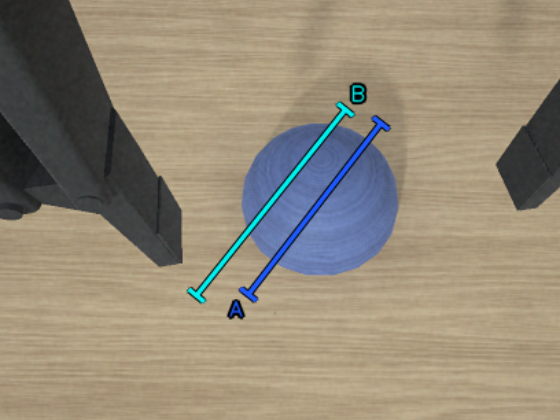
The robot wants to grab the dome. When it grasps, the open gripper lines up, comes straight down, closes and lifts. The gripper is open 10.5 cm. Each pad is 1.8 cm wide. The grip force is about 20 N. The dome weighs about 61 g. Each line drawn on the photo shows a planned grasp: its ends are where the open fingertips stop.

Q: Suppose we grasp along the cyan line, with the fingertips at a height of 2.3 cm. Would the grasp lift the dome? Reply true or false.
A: false
